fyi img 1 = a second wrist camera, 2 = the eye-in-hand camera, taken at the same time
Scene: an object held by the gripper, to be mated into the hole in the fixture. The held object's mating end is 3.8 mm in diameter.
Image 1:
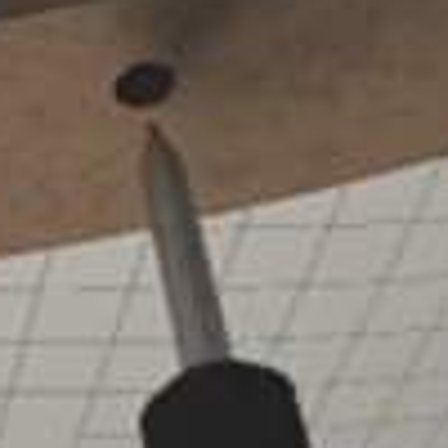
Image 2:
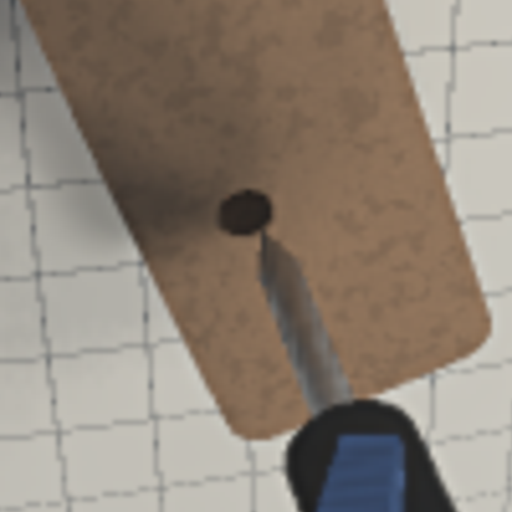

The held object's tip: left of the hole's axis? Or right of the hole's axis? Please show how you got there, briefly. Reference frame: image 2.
Leading end at [264, 233], hole at [246, 215]
Gap along the axis ≈ 3.4 mm
Pushed straight in, it lands at [256, 213]
Its miss has a component of 10.6 px right
Scale that way ≈ 10.61 px/mm
Offset = 10.6 / 10.61 = 1.0 mm
=> right
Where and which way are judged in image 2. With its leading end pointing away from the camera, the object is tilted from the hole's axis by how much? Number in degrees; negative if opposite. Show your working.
Leading end at [264, 233]
20 mm back along its center line: [318, 371]
If it were straight, that would be at [318, 371]
The difference has a component of 0.0 px closer to the camera
At about 8.92 px/mm, that's 0.0 / 8.92 = 0.0 mm
Its back end leans asin(0.0 / 20) = 0° that way
=> 0
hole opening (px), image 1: [145, 87]
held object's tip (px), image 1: [150, 122]
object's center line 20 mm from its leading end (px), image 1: [193, 302]
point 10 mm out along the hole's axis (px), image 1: [165, 168]
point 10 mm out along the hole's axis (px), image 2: [270, 278]
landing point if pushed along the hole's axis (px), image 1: [144, 96]
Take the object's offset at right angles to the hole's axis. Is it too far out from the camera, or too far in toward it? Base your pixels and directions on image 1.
Too far out from the camera, 1.0 mm.
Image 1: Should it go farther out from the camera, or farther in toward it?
Farther in toward the camera, 1.0 mm.
